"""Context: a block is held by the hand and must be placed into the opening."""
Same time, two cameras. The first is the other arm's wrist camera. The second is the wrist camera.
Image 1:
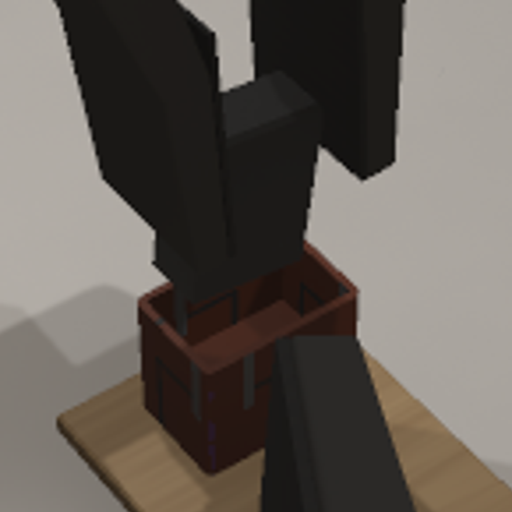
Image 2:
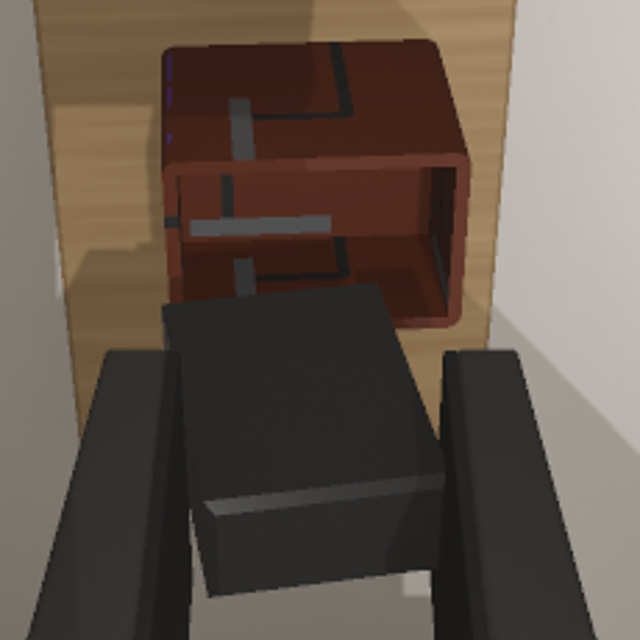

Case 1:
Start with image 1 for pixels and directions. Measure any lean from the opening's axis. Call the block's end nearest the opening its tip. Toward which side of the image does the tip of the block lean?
Left
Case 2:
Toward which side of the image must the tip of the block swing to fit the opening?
Right
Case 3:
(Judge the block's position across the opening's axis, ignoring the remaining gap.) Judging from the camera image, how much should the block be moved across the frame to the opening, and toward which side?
2.8 mm toward the right
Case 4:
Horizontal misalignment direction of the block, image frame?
left
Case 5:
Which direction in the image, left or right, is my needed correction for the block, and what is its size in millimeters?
Right, 2.8 mm
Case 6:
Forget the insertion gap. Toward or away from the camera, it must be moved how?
Away from the camera
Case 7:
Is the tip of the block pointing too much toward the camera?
Yes
